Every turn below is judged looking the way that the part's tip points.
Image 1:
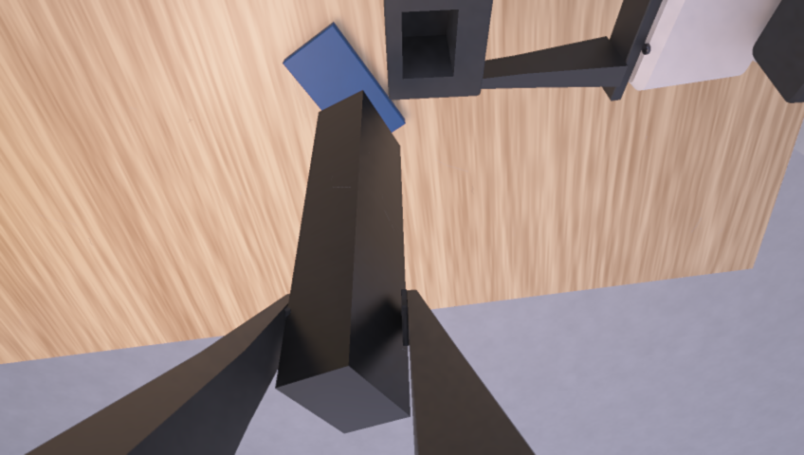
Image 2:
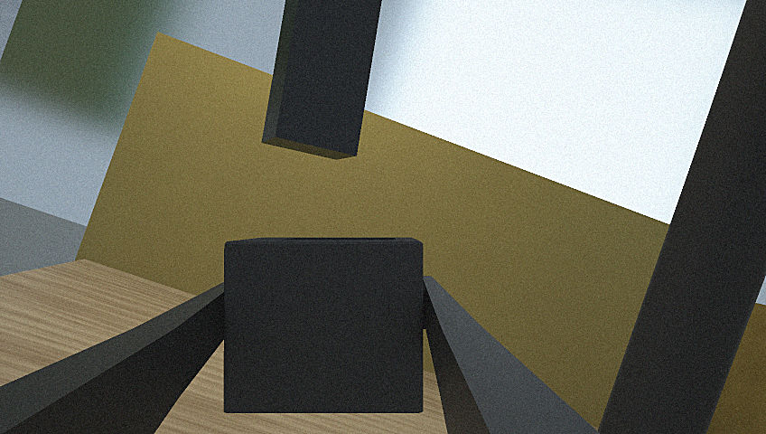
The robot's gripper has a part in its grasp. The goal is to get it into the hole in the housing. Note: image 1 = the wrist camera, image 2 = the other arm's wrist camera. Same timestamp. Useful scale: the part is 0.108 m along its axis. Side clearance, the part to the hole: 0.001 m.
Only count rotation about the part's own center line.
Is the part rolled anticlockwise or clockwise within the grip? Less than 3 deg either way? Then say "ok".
Anticlockwise
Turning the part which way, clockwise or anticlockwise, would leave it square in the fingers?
Clockwise
